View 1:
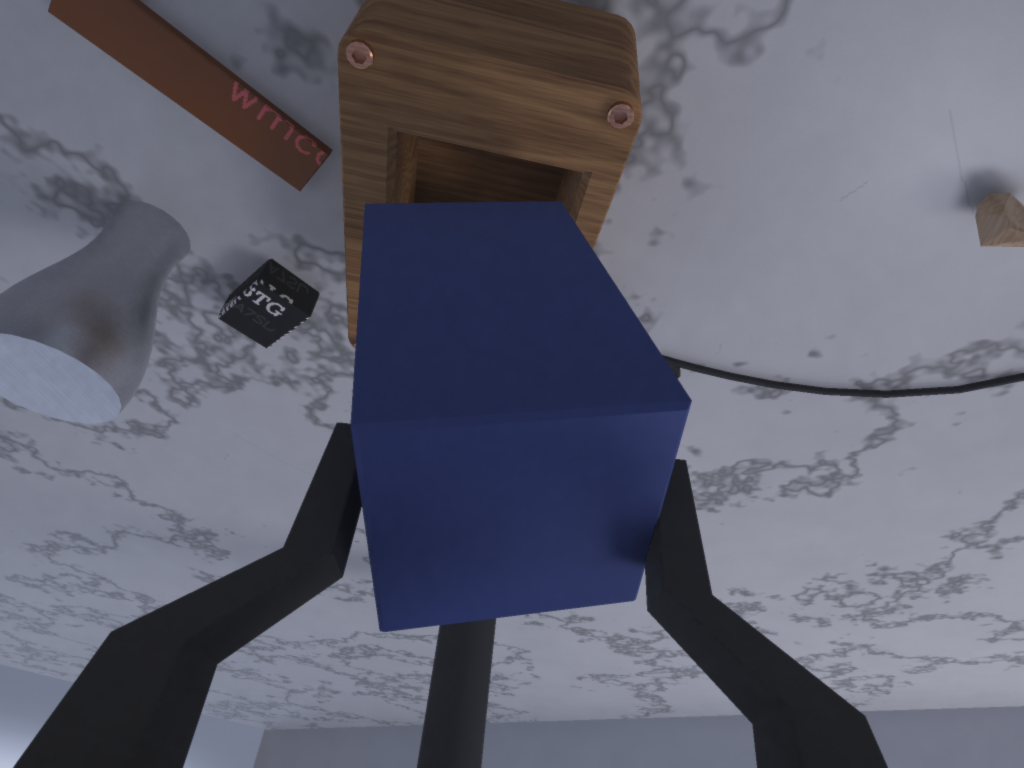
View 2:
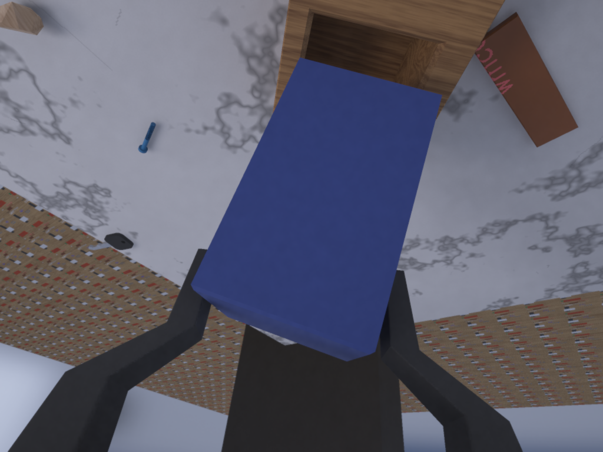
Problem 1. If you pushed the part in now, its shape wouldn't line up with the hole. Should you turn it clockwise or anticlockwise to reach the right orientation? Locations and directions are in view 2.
Turn it clockwise.
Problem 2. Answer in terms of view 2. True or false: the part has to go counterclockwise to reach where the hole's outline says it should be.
False.
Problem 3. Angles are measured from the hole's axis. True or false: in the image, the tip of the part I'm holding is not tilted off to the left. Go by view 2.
True
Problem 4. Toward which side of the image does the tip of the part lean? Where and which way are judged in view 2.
Right
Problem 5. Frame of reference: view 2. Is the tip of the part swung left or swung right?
It's swung right.
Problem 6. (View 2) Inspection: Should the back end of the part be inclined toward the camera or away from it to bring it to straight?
The back end should be inclined 13° toward the camera.
